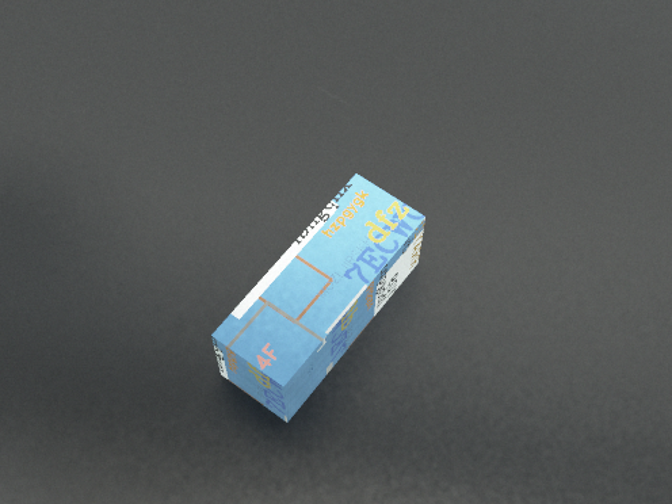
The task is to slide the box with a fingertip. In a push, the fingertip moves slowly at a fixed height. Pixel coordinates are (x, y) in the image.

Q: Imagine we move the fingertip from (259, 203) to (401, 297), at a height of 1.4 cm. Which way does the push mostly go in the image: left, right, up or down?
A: right

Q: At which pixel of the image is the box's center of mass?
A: (322, 296)

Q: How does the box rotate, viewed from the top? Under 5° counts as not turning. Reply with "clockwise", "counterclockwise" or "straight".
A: clockwise
